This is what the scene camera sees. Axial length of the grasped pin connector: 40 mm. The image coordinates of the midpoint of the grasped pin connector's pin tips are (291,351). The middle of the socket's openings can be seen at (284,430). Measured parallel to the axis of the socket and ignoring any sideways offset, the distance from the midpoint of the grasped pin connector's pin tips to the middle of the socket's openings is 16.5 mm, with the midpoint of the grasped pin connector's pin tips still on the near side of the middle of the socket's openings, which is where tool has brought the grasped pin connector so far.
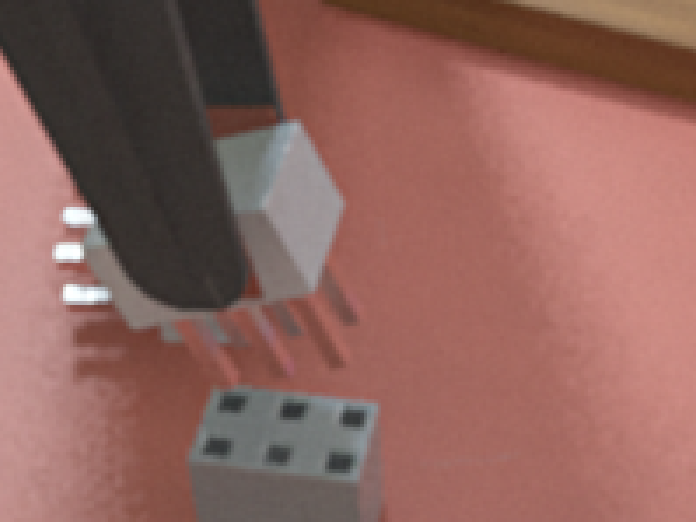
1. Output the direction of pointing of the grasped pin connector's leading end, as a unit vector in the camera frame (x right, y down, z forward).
[0.33, 0.66, 0.67]

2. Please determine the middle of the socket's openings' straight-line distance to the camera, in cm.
37.0 cm

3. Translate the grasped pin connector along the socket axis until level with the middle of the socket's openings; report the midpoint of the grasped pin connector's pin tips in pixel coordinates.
(297,411)

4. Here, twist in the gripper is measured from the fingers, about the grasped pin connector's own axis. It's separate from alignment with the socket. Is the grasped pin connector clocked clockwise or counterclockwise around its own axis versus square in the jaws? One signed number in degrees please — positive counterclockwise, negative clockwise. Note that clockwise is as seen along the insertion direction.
+2

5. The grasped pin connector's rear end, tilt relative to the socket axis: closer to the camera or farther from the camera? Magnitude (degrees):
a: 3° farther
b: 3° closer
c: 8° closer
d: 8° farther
d

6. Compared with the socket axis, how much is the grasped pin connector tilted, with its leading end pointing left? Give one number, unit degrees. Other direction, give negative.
-22

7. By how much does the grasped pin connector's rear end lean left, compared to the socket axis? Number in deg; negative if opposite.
+22

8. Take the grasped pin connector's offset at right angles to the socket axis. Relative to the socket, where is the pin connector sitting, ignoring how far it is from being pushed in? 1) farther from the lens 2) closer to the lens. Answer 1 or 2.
1

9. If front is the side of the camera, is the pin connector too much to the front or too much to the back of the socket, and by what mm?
Too much to the back, 4.7 mm.

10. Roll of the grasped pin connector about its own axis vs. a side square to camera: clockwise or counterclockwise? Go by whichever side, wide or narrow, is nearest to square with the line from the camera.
clockwise
